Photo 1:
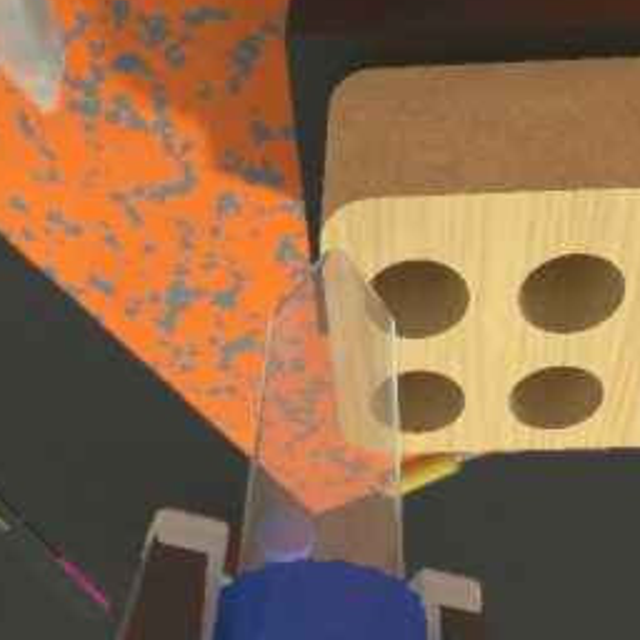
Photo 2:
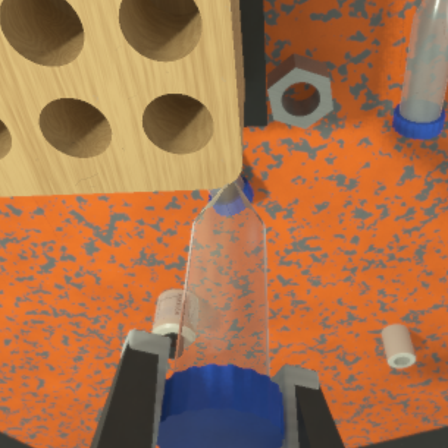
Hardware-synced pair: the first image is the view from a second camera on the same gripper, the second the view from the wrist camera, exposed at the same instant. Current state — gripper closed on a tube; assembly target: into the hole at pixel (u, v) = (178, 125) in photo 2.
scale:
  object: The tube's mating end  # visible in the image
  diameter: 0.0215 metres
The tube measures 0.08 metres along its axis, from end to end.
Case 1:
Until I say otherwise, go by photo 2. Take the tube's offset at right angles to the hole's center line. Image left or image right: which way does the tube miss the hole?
Image right
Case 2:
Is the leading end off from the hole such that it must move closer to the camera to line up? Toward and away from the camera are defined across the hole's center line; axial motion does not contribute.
yes
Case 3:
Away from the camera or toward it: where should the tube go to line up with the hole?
Toward it
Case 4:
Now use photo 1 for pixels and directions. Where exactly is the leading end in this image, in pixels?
(335, 259)
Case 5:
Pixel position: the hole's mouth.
(416, 300)
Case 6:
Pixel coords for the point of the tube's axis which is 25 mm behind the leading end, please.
(331, 355)
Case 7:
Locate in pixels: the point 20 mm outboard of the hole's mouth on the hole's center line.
(420, 370)
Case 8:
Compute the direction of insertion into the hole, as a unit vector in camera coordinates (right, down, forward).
[0.00, -0.66, 0.75]
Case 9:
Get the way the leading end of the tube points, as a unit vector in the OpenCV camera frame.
[0.00, -0.66, 0.75]
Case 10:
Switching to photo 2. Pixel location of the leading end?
(231, 189)
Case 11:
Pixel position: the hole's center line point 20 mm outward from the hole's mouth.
(170, 163)
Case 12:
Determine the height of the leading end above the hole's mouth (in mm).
9
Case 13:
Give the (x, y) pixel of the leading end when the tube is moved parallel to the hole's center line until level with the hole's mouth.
(232, 171)
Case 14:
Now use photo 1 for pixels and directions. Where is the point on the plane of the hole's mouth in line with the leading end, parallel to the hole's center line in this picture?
(336, 230)
